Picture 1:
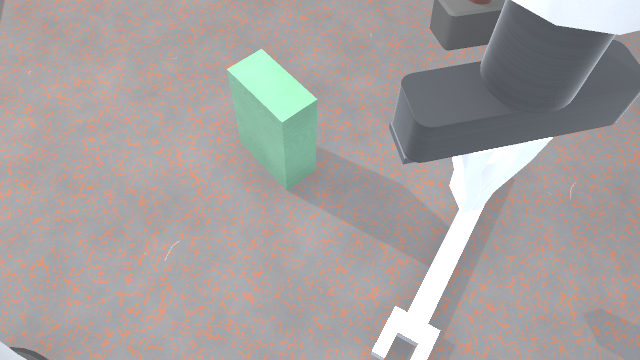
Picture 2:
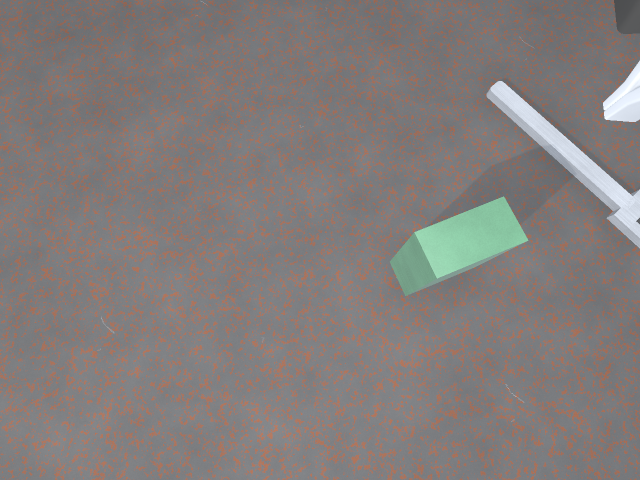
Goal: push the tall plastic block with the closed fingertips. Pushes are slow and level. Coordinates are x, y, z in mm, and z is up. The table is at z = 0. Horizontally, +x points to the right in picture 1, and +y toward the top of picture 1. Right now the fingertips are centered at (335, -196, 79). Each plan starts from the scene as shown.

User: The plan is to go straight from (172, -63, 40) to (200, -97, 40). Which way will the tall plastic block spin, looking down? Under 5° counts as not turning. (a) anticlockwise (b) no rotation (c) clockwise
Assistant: c

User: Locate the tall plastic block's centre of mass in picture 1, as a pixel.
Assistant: (274, 123)

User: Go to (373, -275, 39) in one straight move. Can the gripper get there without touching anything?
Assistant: Yes.

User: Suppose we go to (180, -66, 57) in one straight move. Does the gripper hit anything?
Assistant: Yes

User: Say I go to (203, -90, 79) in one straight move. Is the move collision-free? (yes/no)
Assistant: no
